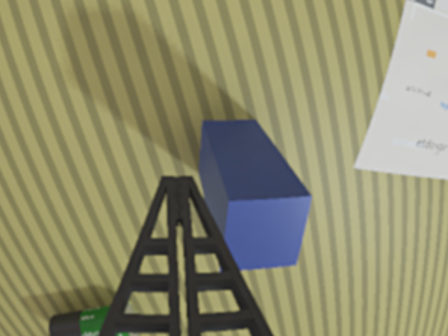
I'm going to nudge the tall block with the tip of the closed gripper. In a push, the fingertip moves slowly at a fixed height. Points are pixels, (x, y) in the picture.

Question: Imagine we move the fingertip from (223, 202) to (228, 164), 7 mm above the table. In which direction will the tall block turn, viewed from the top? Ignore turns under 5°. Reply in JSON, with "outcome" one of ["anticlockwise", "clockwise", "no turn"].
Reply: {"outcome": "no turn"}
